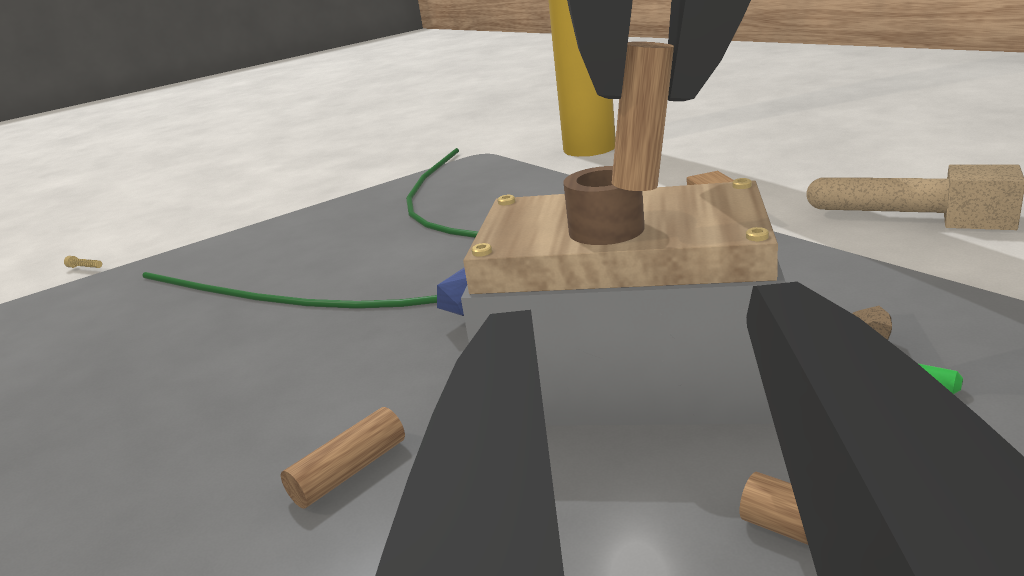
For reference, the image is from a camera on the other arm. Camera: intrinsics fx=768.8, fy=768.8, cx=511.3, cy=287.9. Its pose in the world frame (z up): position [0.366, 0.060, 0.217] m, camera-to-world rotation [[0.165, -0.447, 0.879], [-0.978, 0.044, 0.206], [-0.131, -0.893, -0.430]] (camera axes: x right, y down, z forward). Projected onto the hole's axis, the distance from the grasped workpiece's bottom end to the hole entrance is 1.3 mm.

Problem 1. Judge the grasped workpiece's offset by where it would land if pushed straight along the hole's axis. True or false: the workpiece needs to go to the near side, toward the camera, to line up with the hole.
False
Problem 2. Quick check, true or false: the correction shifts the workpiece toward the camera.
False
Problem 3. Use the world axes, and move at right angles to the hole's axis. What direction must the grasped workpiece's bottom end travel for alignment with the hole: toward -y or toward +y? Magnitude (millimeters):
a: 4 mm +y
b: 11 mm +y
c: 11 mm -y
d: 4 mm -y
b
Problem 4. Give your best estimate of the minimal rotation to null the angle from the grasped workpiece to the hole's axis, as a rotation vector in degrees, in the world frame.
[-9, -3, 0]
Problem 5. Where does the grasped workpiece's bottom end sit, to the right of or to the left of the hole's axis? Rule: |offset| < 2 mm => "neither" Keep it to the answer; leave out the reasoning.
Right
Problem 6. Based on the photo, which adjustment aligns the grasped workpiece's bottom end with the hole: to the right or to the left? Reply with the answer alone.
Left
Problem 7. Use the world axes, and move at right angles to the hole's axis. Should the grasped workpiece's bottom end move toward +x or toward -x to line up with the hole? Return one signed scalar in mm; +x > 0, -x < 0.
13
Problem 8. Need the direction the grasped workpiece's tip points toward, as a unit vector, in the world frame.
[-0.05, 0.16, -0.99]
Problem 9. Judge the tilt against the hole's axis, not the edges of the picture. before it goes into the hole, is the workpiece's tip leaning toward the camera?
yes
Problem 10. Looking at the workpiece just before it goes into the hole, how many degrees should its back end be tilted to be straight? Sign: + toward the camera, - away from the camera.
+2°
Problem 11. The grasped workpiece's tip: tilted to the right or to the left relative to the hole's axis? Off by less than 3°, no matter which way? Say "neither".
Left
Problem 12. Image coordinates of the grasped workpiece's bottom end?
(634, 184)
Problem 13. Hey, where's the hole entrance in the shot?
(602, 178)
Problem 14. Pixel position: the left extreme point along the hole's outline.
(576, 180)
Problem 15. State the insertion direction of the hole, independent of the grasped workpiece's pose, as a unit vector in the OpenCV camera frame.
[0.13, 0.89, 0.43]
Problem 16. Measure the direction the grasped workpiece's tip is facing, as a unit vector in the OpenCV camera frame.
[-0.03, 0.91, 0.41]
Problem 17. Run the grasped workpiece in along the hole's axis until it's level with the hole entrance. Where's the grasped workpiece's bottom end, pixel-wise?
(634, 188)
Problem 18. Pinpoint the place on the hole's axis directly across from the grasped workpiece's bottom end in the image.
(601, 174)
